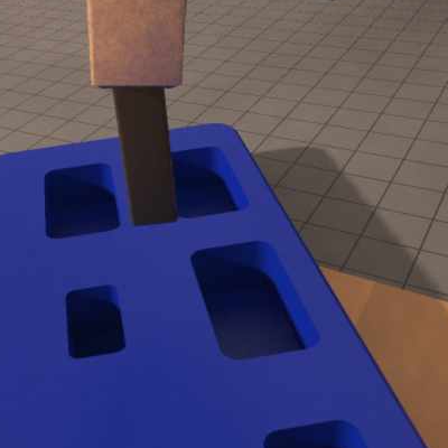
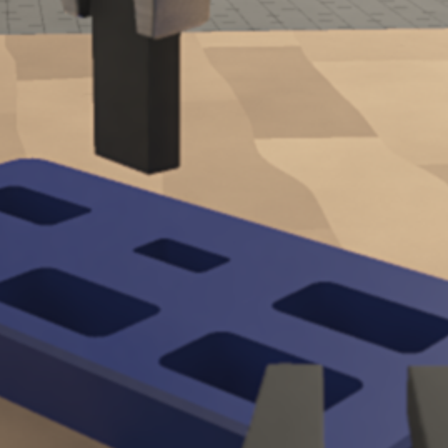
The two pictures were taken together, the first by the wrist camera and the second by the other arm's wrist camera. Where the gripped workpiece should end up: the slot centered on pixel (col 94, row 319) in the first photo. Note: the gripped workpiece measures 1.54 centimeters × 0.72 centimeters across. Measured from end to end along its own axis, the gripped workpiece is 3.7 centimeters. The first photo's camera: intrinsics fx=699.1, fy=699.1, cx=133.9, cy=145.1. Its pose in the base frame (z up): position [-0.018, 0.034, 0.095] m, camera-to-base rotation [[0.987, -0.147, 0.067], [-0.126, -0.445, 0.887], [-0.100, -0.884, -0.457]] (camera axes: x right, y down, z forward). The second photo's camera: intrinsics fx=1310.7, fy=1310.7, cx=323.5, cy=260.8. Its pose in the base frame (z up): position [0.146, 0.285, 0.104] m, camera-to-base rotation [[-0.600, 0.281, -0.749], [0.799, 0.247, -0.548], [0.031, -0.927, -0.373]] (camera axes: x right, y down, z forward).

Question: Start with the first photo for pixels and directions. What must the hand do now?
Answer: Roll the gripped workpiece 7.2° counterclockwise, as seen from its top. Move the gripped workpiece 13 mm left and 2 mm closer to the camera. Then guide it straight in.
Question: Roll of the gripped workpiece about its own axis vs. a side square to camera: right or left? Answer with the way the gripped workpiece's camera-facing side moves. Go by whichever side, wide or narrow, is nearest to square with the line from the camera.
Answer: Left
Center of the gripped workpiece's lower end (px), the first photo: [153, 199]
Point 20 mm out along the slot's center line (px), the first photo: [78, 224]
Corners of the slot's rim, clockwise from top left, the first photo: [64, 291], [116, 283], [127, 350], [69, 360]
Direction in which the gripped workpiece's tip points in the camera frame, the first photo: [0.12, 0.88, 0.46]
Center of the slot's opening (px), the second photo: [181, 255]
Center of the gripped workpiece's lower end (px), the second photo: [136, 162]
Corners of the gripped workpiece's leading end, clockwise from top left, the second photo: [95, 155], [125, 149], [178, 168], [148, 175]
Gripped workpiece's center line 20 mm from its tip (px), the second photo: [135, 46]
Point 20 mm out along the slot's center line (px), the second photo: [180, 151]
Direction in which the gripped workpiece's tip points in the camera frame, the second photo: [-0.04, 0.93, 0.36]
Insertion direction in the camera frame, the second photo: [-0.03, 0.93, 0.37]
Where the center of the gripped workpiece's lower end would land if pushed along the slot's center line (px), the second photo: [139, 277]
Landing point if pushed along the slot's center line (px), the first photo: [164, 301]
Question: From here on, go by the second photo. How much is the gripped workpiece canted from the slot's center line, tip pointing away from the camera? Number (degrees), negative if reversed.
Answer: -0.6
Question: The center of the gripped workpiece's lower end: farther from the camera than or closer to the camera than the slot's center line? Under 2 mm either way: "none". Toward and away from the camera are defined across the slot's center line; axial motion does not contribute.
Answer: Closer
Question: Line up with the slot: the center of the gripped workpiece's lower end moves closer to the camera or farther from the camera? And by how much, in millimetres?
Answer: Farther, 10 mm
